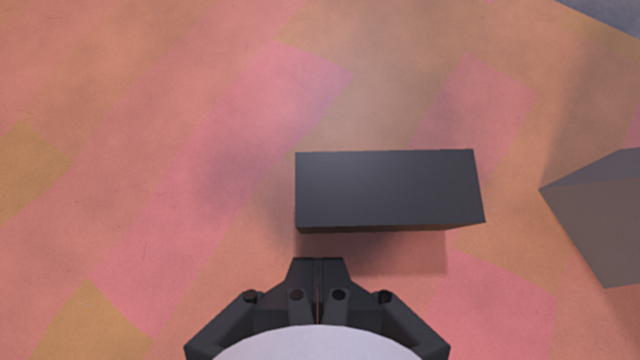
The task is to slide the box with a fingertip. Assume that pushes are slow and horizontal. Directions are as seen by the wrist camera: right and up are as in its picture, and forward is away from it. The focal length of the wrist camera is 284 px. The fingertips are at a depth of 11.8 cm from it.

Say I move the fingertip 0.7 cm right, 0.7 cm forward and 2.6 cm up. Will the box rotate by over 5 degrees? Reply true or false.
true

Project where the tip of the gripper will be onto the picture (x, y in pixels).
(333, 204)

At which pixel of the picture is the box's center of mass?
(378, 195)
